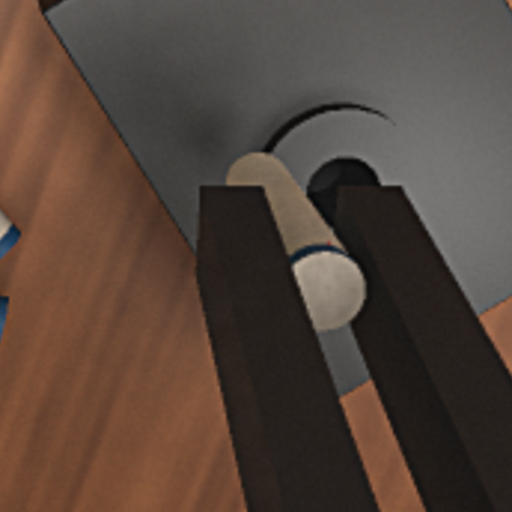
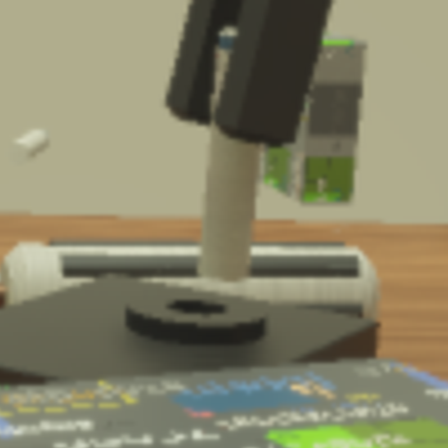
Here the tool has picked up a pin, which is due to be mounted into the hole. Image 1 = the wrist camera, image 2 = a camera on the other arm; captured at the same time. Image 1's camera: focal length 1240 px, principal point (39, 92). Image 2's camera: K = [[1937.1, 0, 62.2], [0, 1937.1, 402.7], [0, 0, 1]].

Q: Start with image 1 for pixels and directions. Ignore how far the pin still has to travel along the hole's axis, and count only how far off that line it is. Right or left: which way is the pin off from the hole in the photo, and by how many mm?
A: Left, 13 mm

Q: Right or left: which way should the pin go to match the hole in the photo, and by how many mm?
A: Right, 13 mm

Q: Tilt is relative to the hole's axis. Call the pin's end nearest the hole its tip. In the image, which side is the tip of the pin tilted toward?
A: Right

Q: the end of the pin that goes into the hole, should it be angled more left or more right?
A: left

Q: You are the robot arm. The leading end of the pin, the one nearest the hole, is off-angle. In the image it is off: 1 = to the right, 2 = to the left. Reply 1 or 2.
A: 1

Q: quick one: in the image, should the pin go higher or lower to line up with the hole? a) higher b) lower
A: b

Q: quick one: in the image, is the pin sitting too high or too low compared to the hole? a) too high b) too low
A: a
